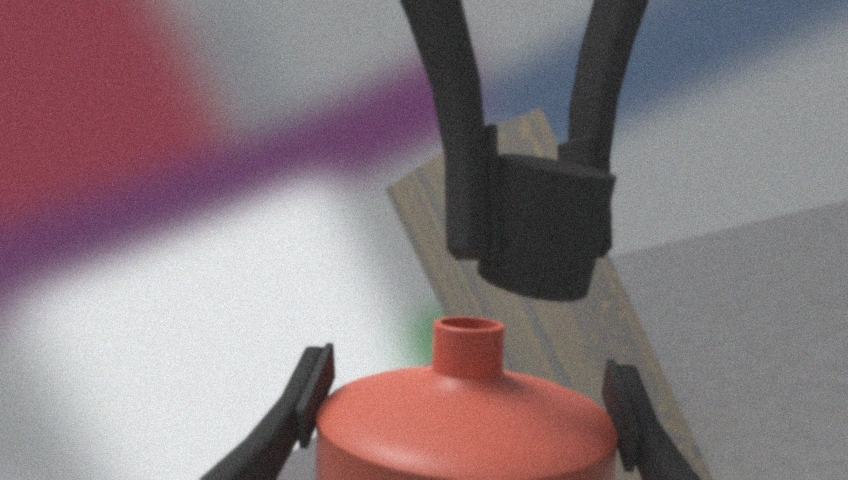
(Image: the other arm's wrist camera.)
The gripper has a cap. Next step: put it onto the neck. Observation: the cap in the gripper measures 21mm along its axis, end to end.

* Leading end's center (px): (531, 280)
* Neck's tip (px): (469, 323)
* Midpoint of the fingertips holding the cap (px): (532, 259)
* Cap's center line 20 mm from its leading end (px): (556, 169)
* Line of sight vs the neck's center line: 79°
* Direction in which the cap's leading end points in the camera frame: [-0.16, 0.95, 0.27]
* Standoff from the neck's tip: 10.1 mm
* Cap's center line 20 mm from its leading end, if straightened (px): (537, 166)
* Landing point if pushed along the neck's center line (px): (528, 336)

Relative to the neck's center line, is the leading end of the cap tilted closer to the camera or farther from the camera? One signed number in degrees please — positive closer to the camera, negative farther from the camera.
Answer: -11

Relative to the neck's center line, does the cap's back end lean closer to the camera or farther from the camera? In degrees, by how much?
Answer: Closer, 11°

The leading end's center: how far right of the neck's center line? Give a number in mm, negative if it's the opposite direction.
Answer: 11.1

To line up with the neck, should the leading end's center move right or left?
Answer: Left

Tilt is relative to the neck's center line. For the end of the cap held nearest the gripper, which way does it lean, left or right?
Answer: right

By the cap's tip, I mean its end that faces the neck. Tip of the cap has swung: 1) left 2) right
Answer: 1

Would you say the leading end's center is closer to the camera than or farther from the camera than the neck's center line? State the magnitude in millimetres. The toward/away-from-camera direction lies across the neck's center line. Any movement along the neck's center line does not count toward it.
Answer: Closer, 8.9 mm
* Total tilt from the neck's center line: 14°
